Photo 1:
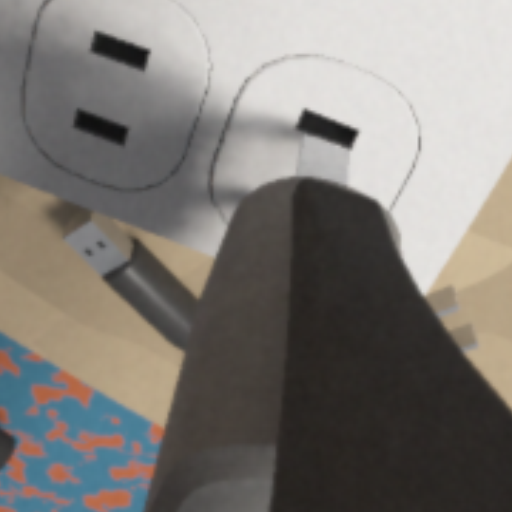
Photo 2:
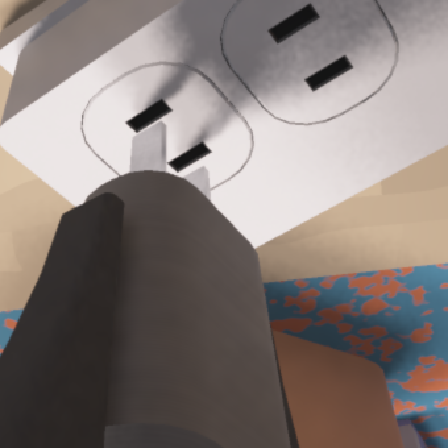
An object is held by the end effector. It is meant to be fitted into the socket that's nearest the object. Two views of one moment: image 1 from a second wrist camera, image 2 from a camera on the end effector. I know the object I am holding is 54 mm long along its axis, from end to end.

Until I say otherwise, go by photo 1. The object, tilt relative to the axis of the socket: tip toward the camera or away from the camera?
toward
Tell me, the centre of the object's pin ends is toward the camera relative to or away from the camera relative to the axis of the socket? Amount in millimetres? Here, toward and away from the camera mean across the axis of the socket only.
away, 0.1 mm
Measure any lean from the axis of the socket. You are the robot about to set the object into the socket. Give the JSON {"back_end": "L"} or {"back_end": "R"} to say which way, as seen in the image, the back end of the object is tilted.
{"back_end": "R"}
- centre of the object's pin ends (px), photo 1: [308, 182]
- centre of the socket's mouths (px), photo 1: [310, 166]
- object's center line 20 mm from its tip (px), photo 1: [293, 285]
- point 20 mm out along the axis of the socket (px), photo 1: [291, 252]
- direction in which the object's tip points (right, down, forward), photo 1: [0.11, -0.63, 0.77]
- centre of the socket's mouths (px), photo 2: [169, 137]
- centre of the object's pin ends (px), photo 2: [171, 152]
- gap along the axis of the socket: 4.1 mm
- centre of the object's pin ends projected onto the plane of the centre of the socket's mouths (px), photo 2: [169, 137]
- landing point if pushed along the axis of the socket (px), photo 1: [311, 167]
